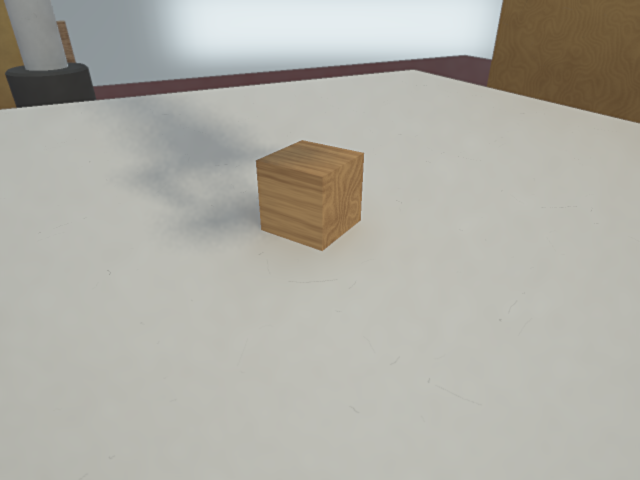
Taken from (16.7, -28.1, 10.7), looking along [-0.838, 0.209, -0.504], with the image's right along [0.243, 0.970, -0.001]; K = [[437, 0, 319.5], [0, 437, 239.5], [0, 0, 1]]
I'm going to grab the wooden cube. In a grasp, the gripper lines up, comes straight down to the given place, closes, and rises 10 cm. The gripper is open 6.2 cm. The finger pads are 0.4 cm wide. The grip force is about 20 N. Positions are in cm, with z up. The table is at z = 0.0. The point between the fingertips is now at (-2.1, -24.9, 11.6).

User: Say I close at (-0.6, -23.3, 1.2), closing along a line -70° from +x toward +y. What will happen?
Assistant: It slips out as the fingers close.
